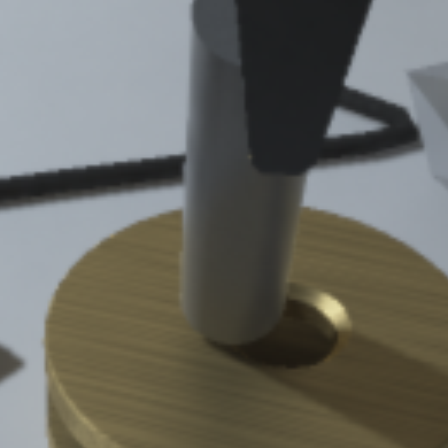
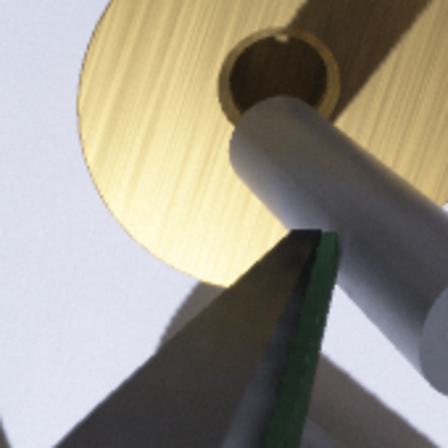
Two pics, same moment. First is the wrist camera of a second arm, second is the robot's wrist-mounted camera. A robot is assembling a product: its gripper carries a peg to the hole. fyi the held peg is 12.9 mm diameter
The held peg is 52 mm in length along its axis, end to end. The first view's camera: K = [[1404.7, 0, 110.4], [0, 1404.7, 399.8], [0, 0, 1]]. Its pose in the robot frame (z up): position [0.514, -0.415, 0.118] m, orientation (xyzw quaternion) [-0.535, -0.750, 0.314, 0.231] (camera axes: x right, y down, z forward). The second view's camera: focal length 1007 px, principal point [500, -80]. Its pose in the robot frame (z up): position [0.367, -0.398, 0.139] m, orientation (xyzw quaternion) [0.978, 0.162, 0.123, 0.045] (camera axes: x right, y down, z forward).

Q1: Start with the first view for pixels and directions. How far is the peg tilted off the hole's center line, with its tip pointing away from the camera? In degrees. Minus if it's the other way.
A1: 20.2
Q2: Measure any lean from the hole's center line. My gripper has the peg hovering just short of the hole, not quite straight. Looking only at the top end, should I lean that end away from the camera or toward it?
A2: Away from the camera.
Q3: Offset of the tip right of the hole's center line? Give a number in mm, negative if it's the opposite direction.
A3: -6.8
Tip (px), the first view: [232, 298]
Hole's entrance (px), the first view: [285, 323]
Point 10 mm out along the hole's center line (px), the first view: [293, 260]
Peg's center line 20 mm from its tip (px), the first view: [242, 207]
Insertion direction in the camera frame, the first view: [-0.01, 0.72, 0.70]
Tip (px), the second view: [276, 143]
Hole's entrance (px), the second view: [279, 85]
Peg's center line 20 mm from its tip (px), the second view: [338, 199]
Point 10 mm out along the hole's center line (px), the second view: [280, 108]
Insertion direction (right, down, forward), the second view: [-0.23, -0.13, 0.97]
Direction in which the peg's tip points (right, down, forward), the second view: [-0.55, -0.15, 0.82]
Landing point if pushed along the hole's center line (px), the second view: [275, 134]
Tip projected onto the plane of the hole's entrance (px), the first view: [230, 320]
